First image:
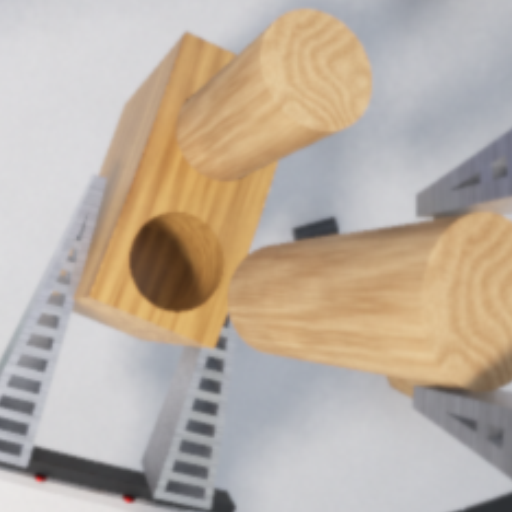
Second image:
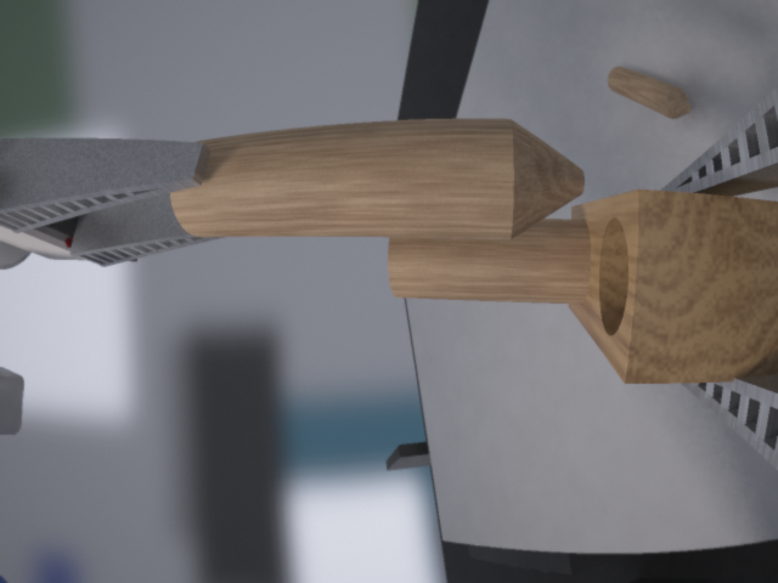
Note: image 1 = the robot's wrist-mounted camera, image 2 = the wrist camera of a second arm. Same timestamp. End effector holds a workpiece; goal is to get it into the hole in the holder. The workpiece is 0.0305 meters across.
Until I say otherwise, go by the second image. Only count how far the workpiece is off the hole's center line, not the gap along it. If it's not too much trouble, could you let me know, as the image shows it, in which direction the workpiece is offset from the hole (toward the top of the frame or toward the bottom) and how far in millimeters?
Toward the top of the frame, 23.9 mm

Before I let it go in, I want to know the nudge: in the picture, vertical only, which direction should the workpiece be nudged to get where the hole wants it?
Down

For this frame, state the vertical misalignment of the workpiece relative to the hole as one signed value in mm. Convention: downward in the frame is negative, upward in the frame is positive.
+23.9 mm

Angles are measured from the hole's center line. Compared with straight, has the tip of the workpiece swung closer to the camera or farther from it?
farther

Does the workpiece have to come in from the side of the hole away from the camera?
No
